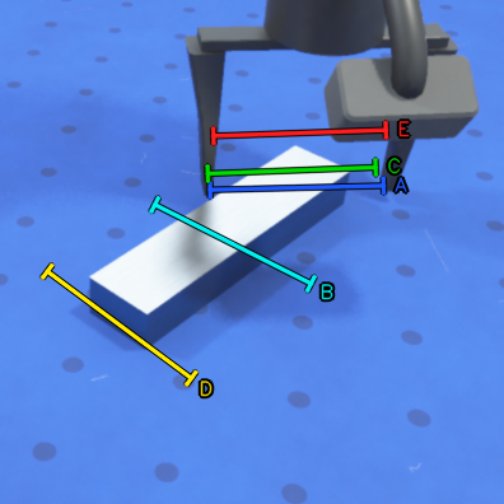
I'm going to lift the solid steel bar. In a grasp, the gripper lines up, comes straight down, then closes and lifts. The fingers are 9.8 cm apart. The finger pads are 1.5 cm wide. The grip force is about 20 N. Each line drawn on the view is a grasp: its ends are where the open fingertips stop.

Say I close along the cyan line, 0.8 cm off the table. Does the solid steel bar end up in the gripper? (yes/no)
yes
